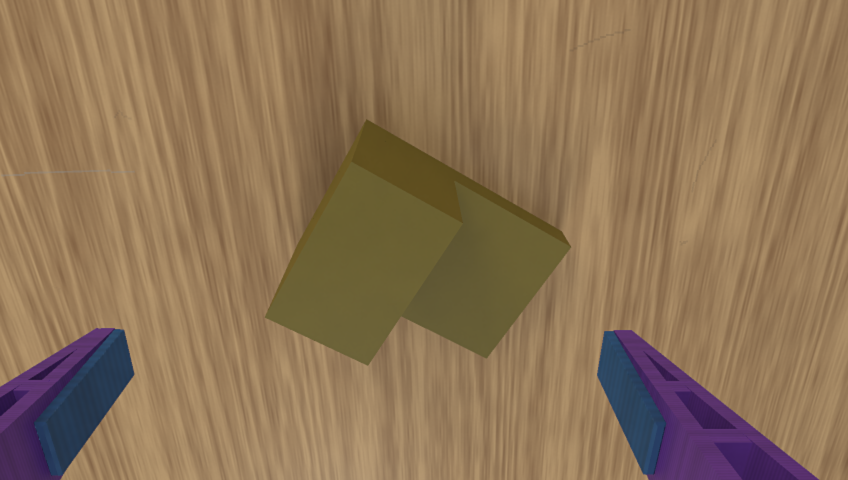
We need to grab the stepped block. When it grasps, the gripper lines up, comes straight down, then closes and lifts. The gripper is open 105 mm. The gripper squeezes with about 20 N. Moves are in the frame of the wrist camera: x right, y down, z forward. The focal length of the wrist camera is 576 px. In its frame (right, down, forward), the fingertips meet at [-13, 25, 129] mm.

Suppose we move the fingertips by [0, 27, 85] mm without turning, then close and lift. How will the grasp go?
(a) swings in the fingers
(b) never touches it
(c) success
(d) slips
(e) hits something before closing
b

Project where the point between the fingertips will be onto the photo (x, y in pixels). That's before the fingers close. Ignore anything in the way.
[389, 379]

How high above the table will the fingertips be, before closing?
35 mm

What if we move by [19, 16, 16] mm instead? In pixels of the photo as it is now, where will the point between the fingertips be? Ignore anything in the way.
[446, 405]

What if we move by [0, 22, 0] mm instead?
[367, 451]

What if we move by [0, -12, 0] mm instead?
[367, 298]

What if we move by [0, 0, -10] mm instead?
[362, 361]

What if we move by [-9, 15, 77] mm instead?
[363, 351]

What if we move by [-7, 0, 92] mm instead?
[371, 305]
